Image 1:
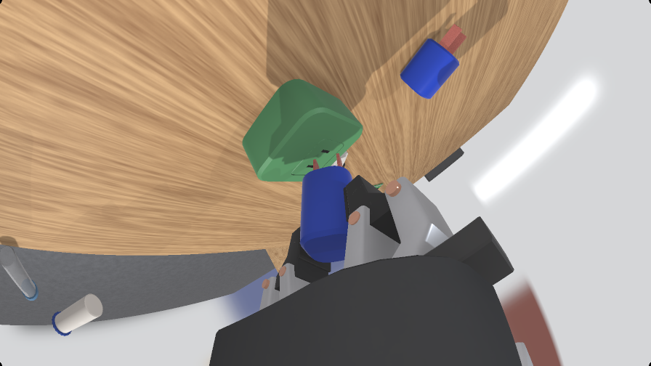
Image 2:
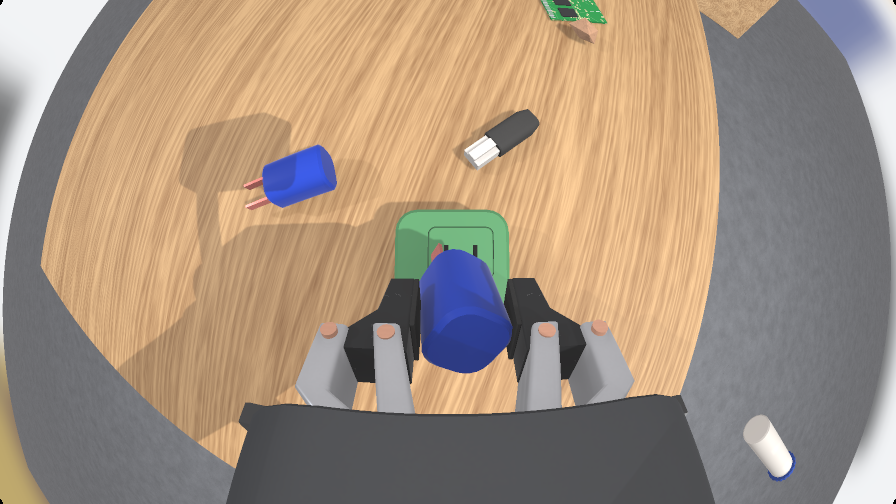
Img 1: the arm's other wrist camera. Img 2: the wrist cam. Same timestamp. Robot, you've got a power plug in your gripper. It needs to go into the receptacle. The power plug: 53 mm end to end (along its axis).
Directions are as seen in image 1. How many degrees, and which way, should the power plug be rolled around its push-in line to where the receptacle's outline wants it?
30.5° counterclockwise.
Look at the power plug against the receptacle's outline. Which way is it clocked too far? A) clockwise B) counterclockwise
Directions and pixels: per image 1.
A
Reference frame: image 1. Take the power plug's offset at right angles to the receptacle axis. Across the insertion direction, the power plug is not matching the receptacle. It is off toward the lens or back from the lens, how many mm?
Toward the lens, 3.9 mm.
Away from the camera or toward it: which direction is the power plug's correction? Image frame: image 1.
Away from the camera.
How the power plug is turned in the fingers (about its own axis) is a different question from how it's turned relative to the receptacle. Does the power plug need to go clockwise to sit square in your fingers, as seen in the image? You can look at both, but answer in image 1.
No
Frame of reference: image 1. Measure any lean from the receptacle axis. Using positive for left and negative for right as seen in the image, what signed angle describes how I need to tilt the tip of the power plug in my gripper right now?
19.5°
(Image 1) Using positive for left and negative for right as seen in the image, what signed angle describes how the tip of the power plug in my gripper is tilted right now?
-19.5°
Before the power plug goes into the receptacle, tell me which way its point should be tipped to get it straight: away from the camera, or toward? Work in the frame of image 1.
Toward
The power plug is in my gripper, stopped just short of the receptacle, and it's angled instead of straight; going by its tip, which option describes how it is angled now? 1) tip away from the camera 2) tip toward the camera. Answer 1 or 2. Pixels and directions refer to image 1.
1
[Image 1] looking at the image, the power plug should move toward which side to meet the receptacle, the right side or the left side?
the left side
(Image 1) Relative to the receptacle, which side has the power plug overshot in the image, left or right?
Right
